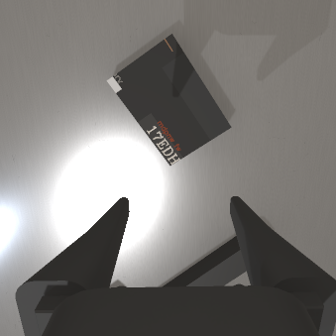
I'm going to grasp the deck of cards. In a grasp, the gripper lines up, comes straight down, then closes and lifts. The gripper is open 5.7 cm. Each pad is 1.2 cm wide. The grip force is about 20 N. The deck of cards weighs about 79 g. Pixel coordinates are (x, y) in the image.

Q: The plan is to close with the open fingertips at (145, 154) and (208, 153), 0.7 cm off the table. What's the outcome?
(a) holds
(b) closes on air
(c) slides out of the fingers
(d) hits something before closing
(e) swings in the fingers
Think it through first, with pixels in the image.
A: Way in: clear.
The fingers overlap it by 1.0 cm from their tips.
They meet a corner or a slope.
That's too steep for friction to hold.
Answer: c
